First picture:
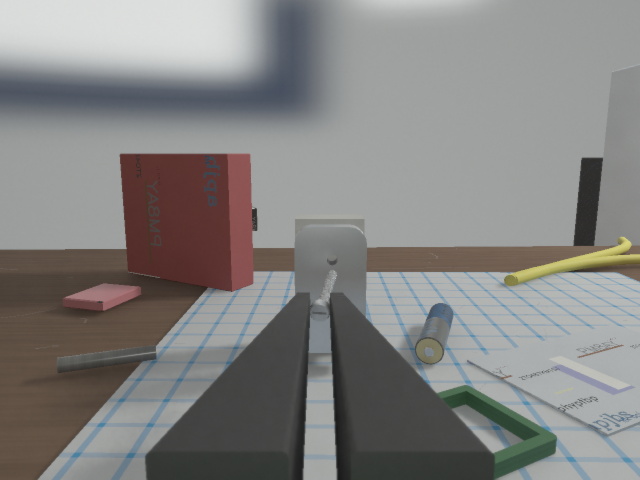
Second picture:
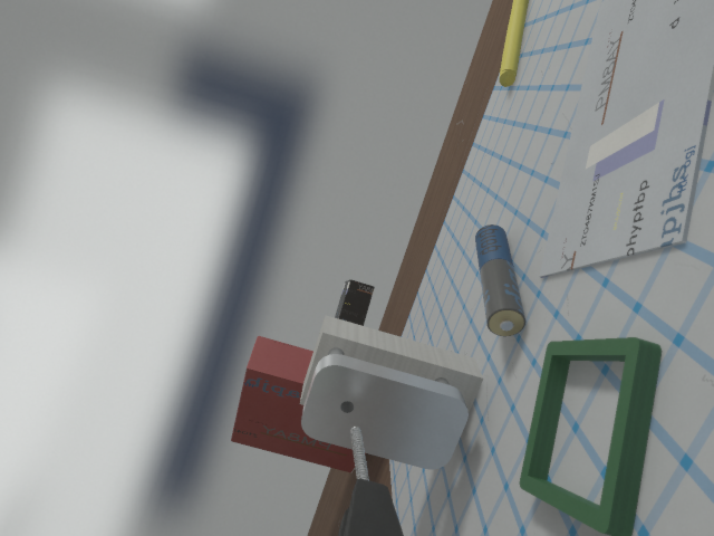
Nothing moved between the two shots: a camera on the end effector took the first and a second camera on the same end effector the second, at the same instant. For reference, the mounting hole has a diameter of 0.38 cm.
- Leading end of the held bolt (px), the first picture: (332, 274)
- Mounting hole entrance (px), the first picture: (332, 259)
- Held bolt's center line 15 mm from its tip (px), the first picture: (325, 294)
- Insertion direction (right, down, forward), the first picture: [0.00, -0.18, 0.98]
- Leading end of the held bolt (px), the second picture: (355, 430)
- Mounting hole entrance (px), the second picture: (347, 407)
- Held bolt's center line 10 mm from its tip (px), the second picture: (360, 460)
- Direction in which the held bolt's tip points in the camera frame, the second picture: [-0.11, -0.49, 0.87]
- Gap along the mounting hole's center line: 1.0 cm
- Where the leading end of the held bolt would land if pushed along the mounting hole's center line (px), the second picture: (355, 409)
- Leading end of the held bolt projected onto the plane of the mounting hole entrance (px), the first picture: (331, 267)
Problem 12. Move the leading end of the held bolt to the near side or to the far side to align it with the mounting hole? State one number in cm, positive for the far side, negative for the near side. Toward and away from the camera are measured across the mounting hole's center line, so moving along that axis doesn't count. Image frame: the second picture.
-0.1
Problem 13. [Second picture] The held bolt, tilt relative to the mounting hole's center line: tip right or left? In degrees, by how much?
7° left
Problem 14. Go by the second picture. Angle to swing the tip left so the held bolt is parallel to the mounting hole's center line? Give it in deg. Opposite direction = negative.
-7
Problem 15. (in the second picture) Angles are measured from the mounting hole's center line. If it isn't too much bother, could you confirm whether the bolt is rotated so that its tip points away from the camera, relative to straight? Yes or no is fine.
No
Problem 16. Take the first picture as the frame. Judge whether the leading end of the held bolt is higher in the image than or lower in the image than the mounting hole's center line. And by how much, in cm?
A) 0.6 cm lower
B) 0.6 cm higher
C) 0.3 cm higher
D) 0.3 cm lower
D
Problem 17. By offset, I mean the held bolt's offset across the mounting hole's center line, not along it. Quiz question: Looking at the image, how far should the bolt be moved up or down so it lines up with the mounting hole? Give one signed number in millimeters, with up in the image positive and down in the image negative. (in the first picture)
+3 mm
